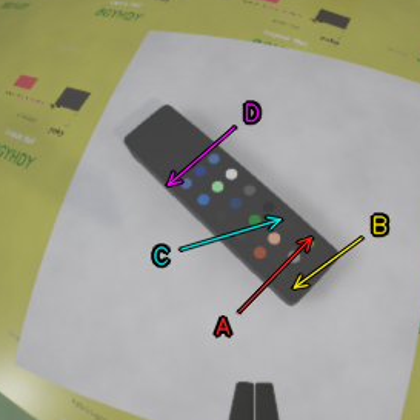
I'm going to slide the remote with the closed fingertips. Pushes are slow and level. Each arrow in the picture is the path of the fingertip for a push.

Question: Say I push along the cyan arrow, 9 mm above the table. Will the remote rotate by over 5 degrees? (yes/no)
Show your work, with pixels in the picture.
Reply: The push goes from [180, 249] to [280, 219].
In the picture, it goes mostly right.
The center of mass is at [223, 196].
The push's line passes below the center of mass.
Pushing right, below the center of mass, turns it counterclockwise.
Answer: yes
